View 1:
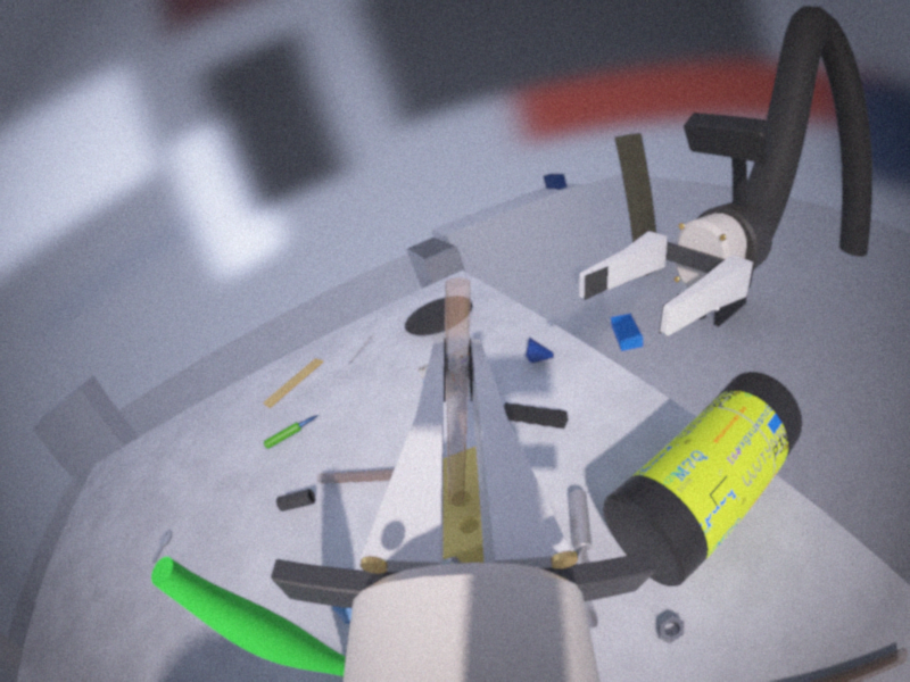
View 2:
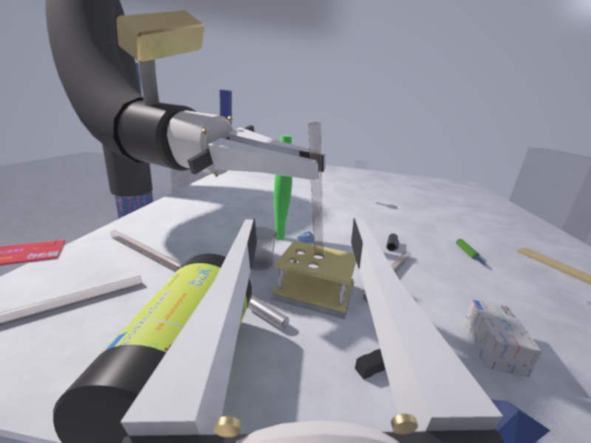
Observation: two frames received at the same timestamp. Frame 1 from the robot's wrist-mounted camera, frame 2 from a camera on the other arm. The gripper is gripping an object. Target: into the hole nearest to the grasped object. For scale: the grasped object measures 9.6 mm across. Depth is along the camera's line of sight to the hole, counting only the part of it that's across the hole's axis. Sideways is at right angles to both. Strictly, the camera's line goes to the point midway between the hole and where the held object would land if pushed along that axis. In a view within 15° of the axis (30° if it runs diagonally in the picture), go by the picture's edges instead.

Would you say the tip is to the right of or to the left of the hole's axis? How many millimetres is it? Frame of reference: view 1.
left, 2.9 mm
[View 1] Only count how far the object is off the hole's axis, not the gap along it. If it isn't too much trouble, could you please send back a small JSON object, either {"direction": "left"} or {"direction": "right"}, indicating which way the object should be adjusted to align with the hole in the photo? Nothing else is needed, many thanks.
{"direction": "right"}
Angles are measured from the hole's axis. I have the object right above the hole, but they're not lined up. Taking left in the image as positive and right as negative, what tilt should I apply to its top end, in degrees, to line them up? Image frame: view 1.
17°
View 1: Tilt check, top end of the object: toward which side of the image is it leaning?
Right
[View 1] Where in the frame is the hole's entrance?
(461, 498)
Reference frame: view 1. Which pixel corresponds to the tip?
(456, 499)
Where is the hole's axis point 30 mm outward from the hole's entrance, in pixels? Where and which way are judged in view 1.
(444, 469)
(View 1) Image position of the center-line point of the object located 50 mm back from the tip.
(456, 441)
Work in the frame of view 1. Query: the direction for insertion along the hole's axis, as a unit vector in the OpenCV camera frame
[0.31, 0.82, 0.49]
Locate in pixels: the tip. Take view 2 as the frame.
(318, 252)
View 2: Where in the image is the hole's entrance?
(318, 255)
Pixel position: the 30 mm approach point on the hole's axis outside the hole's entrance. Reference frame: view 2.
(321, 228)
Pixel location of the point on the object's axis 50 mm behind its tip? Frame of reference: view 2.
(317, 213)
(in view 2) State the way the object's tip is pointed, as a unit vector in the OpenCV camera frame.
[0.06, 0.79, 0.61]
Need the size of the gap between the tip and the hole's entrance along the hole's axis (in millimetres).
1.9 mm
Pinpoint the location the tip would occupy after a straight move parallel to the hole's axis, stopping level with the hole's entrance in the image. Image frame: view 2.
(318, 254)
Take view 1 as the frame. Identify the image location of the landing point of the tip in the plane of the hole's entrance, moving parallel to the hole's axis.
(457, 501)
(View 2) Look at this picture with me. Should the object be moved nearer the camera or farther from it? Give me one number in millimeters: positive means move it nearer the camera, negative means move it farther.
+2.9 mm
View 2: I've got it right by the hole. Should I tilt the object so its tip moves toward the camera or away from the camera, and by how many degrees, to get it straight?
Tip toward the camera, 17°
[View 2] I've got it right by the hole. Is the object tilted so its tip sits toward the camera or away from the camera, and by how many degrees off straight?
Tip away from the camera, 17°
